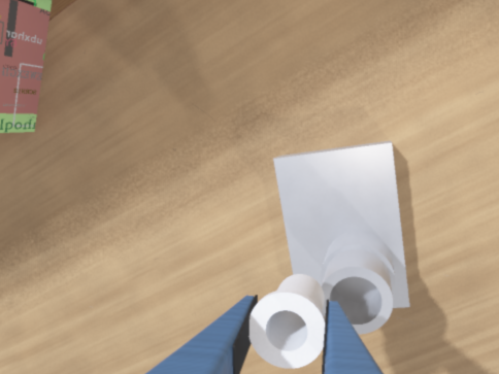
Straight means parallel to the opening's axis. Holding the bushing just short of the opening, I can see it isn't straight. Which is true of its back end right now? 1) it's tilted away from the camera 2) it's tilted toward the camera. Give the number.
2
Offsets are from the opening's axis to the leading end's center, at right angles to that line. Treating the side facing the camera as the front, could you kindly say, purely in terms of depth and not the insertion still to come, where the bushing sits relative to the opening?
In front of it
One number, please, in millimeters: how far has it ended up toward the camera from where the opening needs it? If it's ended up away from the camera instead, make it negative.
+2 mm
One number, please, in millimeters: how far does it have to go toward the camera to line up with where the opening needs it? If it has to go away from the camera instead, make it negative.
-2 mm
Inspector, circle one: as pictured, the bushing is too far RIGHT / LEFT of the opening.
Left
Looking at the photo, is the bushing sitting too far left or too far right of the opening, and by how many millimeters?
Too far left, 20 mm
